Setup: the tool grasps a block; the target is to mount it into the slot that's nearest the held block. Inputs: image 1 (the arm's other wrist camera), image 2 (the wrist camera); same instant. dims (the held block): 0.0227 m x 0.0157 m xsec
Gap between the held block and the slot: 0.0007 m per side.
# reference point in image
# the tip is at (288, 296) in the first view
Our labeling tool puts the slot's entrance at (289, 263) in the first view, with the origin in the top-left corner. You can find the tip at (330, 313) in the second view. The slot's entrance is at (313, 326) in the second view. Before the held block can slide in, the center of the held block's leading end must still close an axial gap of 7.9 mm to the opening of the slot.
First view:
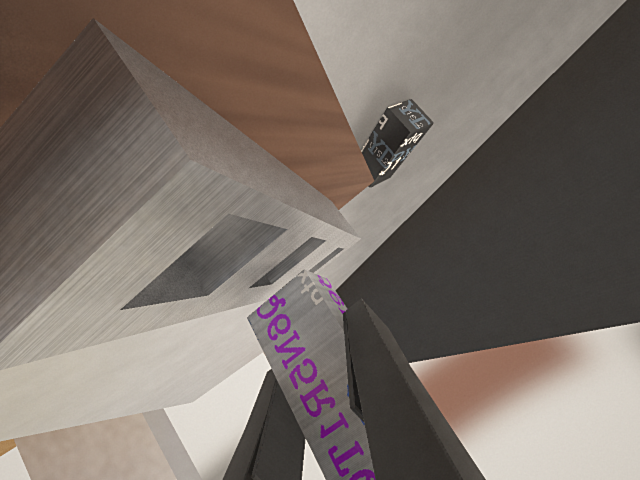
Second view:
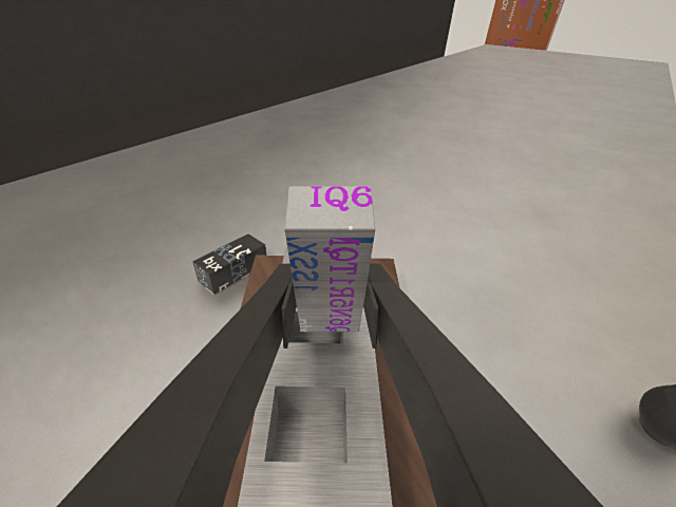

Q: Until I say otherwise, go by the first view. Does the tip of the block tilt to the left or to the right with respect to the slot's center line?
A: right
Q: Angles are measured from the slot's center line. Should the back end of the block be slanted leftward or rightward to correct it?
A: It should be slanted rightward.
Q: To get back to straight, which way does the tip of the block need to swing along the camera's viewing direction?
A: Toward the camera
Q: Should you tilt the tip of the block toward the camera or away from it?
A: toward
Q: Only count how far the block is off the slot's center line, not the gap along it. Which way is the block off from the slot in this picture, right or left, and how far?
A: Left, 6 mm
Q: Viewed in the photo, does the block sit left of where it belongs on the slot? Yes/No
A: Yes
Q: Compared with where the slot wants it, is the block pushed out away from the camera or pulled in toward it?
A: Pushed out
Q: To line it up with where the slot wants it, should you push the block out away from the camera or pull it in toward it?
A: Pull in
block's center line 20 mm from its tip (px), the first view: (321, 354)
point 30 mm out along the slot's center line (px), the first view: (348, 346)
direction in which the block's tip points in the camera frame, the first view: [-0.50, -0.73, 0.47]
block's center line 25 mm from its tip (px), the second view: (330, 280)
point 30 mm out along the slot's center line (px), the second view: (313, 271)
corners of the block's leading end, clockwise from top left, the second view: (302, 296), (357, 296), (359, 331), (300, 331)
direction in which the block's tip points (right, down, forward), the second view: [0.00, 0.59, 0.81]
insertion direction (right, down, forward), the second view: [-0.02, 0.79, 0.62]
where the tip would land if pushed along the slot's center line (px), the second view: (329, 326)
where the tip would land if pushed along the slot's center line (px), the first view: (273, 275)
